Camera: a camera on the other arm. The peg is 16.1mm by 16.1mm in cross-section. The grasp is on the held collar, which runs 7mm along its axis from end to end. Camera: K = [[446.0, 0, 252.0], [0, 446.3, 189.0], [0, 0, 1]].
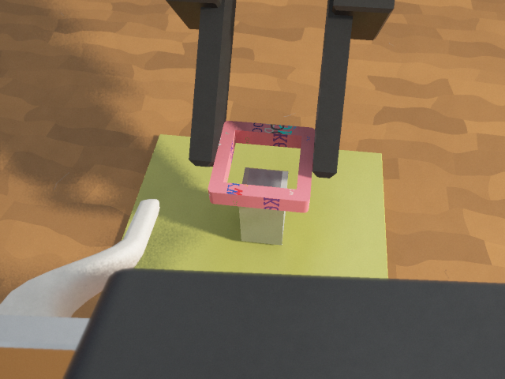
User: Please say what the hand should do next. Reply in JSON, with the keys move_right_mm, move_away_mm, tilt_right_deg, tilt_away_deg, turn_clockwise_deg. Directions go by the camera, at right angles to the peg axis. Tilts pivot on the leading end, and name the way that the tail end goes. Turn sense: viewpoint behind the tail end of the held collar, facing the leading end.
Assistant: {"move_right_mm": 0.0, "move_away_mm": 0.0, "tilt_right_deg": 0, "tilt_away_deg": 0, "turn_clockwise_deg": 0}
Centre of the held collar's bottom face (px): x=264, y=170
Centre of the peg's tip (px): x=264, y=182
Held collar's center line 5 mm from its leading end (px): x=264, y=161
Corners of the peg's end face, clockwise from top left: x=249, y=168, x=282, y=171, x=279, y=198, x=244, y=194
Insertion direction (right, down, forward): [0.02, 0.61, 0.79]
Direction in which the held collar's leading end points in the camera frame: [0.02, 0.61, 0.79]
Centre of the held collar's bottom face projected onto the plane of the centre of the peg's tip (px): x=264, y=182
